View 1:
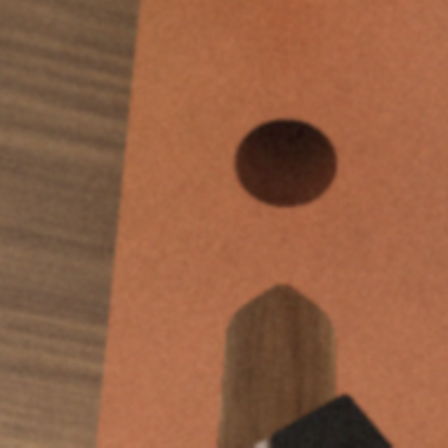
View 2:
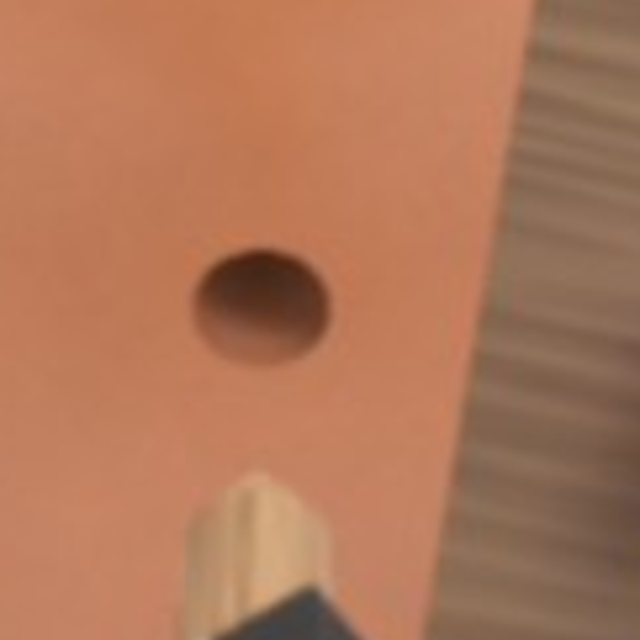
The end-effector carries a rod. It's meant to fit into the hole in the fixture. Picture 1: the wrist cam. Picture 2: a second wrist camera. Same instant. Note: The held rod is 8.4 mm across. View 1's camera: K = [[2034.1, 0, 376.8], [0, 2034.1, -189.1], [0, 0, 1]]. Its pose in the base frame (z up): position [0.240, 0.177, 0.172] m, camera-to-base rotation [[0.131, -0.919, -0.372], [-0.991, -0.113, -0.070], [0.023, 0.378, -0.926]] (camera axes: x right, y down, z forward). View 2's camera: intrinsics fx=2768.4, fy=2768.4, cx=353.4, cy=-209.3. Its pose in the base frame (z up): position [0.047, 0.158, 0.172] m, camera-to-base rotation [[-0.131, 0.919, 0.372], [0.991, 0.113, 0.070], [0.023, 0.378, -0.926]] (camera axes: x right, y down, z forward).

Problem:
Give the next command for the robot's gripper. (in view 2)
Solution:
It's lined up and straight, so push it straight in.
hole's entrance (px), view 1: [285, 163]
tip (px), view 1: [281, 299]
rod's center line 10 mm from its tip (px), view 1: [279, 381]
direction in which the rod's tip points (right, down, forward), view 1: [-0.02, -0.38, 0.93]
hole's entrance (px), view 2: [261, 309]
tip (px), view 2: [257, 495]
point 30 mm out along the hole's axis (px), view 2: [256, 611]
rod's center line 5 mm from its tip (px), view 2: [256, 550]
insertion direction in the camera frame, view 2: [-0.02, -0.38, 0.93]
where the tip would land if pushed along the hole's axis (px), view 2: [260, 308]
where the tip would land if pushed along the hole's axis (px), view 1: [286, 164]
